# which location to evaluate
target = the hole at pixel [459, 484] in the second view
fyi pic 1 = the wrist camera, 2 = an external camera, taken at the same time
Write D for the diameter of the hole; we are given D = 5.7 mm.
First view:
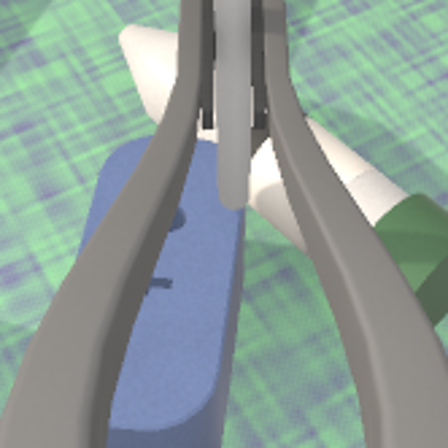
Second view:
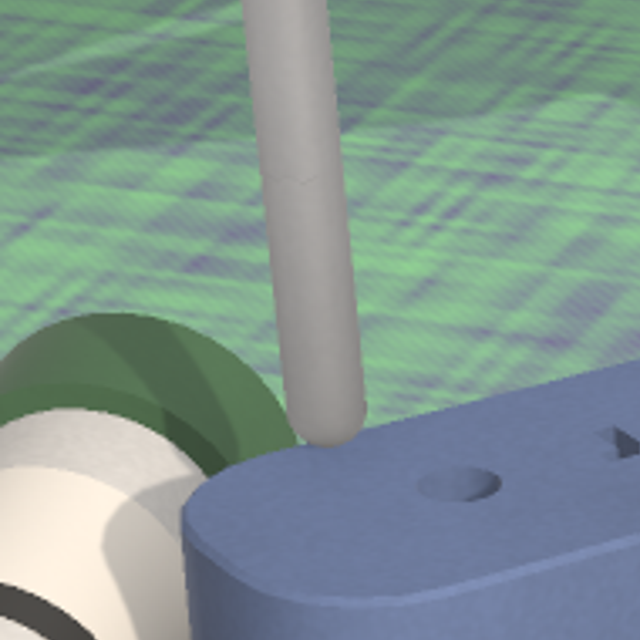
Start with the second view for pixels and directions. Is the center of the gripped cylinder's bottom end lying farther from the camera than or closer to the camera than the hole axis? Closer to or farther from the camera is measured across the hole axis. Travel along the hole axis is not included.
farther
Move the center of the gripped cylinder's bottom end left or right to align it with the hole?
right
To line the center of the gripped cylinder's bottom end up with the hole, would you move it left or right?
right
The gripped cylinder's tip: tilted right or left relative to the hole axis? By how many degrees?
1° right
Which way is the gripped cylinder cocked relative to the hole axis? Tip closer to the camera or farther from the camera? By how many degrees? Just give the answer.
2° farther
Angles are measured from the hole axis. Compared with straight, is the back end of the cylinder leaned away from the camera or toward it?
Toward the camera
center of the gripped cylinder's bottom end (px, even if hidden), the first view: (234, 203)
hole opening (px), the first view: (169, 217)
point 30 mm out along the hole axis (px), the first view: (162, 93)
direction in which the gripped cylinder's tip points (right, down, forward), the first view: [-0.02, 0.75, 0.66]
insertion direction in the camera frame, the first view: [-0.03, 0.73, 0.69]
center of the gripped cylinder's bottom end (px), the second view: (330, 442)
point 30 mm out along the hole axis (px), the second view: (431, 60)
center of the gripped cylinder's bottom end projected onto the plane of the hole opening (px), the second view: (330, 445)
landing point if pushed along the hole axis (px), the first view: (234, 204)
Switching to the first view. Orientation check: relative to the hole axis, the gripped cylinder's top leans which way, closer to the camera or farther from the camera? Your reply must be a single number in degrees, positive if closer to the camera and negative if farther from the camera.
-2
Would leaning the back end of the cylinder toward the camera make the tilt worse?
No
